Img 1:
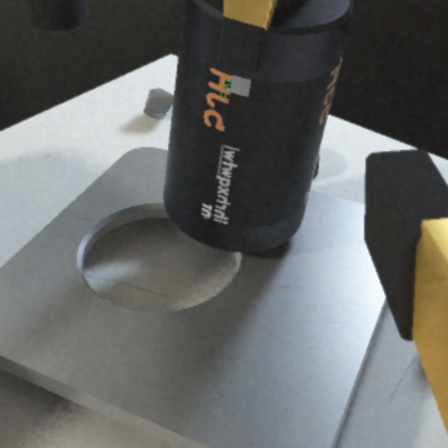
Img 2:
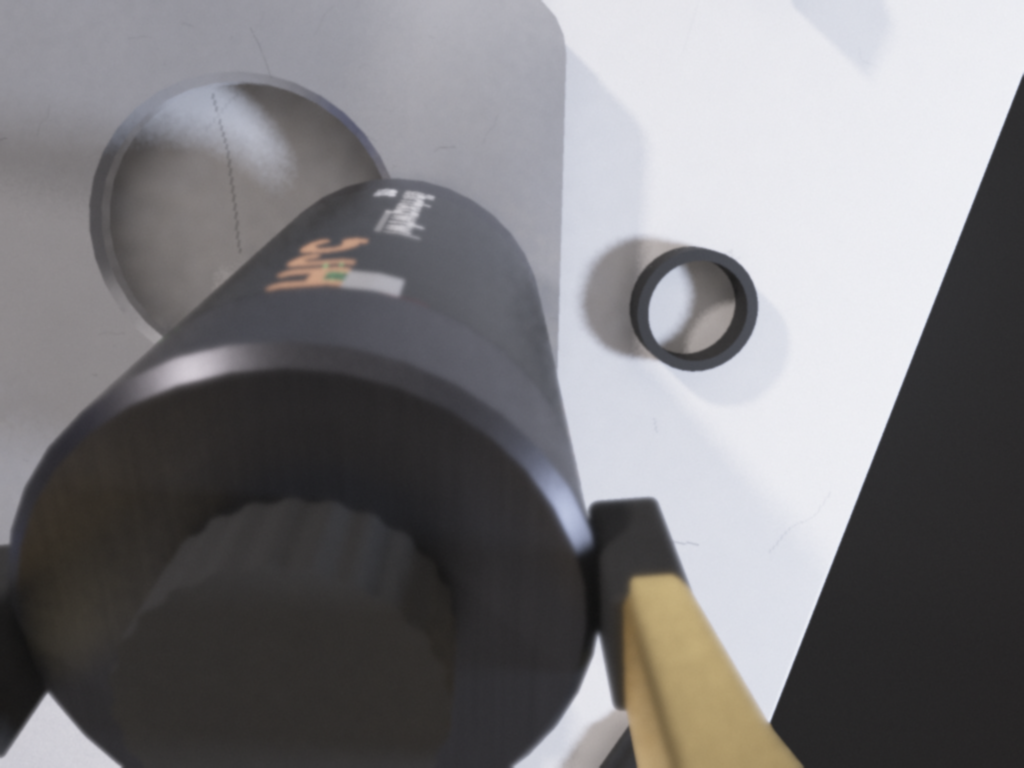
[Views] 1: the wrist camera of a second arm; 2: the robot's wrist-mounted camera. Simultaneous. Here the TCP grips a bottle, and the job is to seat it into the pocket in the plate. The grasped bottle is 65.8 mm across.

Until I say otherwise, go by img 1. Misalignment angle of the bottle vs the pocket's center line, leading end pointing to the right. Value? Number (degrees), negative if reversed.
-5.7

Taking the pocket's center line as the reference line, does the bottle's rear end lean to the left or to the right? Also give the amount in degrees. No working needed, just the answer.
right, 5.7°

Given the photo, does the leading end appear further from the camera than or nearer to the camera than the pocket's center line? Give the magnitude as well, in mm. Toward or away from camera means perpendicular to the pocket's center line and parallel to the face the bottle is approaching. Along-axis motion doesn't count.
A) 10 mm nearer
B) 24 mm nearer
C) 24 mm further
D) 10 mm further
C

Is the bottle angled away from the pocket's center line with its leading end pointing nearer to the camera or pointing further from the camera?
further

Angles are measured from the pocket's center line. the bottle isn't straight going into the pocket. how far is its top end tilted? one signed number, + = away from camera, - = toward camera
-6.6°

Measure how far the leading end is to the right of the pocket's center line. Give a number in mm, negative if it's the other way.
+33

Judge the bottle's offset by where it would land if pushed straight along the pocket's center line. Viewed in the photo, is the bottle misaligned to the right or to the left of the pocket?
Right
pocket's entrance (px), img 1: (159, 251)
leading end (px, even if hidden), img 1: (233, 202)
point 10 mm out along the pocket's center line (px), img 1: (159, 233)
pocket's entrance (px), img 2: (248, 232)
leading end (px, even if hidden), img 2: (402, 318)
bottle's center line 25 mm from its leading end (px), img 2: (390, 355)
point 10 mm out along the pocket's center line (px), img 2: (239, 235)
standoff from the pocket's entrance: 9 mm
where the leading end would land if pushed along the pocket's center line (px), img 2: (403, 312)
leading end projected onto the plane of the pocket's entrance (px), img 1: (232, 218)

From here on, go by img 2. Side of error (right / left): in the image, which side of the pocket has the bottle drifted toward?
Right

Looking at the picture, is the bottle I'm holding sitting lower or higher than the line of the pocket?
lower

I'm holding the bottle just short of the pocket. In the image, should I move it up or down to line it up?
up
